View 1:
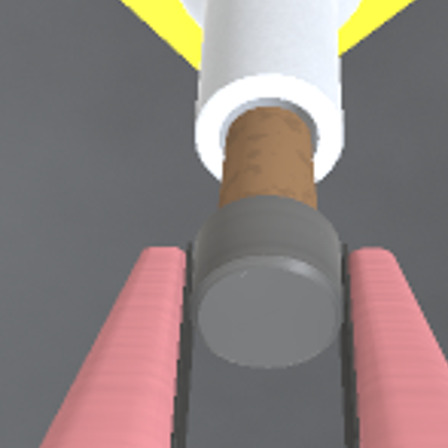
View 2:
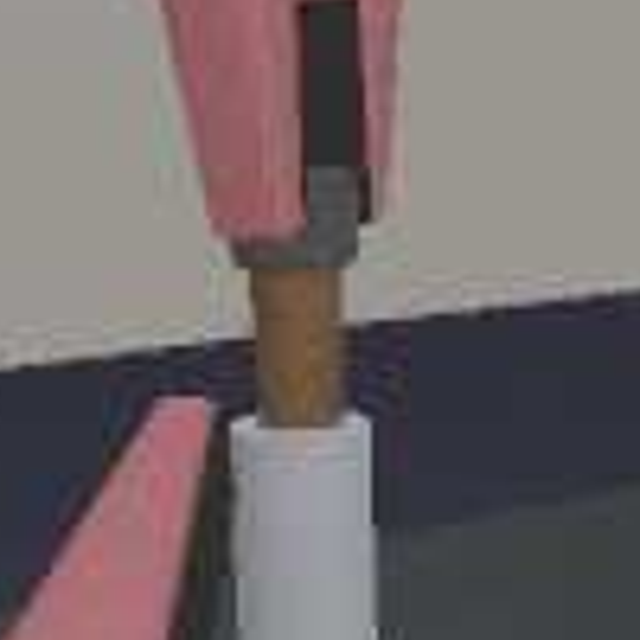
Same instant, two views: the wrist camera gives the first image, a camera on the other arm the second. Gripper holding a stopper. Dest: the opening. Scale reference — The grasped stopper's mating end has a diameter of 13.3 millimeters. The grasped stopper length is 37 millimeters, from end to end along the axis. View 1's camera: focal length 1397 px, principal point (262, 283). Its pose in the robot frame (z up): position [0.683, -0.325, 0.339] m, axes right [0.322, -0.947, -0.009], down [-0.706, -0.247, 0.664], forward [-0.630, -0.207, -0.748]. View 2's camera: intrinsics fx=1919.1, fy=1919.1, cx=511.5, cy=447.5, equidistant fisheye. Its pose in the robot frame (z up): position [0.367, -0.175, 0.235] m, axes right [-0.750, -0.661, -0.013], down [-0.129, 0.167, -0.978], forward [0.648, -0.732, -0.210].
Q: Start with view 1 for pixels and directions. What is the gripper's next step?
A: It's lined up and straight, so slide it straight in.
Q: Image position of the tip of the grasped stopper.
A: (268, 141)
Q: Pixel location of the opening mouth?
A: (269, 139)
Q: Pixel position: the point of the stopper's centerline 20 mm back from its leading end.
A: (267, 232)
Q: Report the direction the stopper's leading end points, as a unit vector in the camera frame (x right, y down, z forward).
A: [0.01, -0.66, 0.75]
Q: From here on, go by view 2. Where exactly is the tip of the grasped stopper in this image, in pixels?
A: (300, 421)
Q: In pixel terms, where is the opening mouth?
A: (299, 422)
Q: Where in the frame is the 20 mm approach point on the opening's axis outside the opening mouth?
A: (294, 288)
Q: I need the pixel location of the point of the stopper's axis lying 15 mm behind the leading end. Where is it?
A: (297, 321)
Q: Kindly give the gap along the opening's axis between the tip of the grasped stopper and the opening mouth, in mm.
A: 0.2
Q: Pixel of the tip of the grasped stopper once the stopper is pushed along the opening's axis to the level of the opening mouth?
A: (300, 422)
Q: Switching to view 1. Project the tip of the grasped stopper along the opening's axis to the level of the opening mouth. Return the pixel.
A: (268, 141)
